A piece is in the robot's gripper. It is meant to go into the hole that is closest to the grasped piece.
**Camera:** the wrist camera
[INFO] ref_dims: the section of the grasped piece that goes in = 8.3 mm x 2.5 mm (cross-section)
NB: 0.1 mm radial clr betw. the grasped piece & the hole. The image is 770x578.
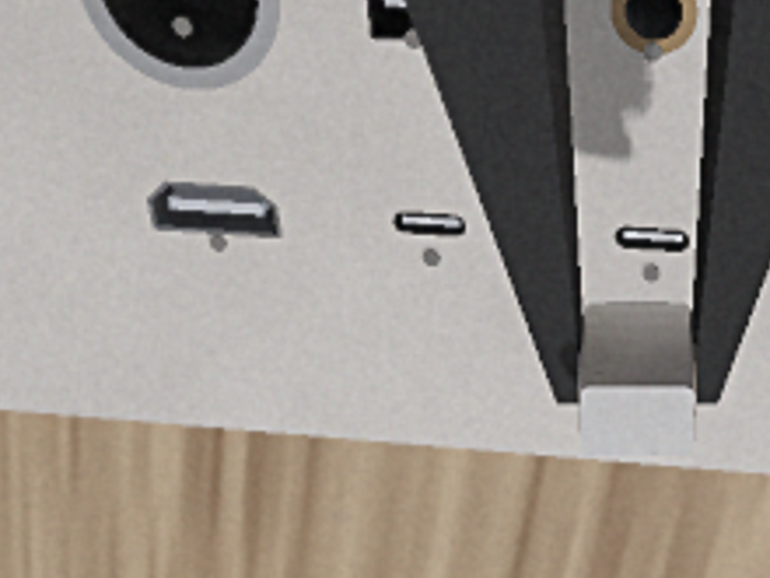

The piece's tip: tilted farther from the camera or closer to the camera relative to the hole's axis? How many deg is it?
farther, 13°
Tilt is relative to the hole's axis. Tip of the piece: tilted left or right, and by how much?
Left by 5°
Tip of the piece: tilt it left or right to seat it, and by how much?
Right by 5°
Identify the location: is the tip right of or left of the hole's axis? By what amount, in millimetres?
right, 0.8 mm
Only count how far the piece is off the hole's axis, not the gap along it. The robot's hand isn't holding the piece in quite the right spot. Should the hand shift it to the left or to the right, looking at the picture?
It should shift it to the left.
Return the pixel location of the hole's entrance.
[652, 239]
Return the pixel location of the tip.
[637, 312]
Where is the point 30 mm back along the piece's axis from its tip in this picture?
[637, 417]
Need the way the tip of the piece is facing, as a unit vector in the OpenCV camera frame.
[0.00, -0.44, 0.90]
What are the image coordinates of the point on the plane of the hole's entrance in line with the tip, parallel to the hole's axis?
[658, 245]
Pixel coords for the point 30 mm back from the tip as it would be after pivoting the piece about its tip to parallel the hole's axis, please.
[588, 470]
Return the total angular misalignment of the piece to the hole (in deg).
14°
